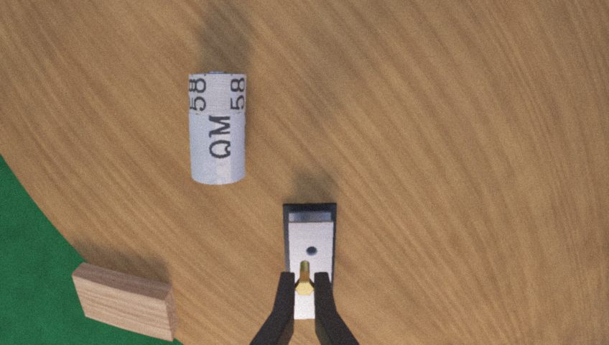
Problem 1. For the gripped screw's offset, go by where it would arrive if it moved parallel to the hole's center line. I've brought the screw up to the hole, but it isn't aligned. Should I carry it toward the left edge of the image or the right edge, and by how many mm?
The right edge, 4.7 mm

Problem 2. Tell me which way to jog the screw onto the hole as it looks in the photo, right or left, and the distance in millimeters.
Right, 4.7 millimeters

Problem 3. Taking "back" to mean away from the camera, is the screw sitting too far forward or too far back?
too far forward

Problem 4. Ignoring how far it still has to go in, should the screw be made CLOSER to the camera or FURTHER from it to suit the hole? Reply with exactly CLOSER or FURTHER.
FURTHER

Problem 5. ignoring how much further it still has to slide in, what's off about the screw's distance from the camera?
it's too close
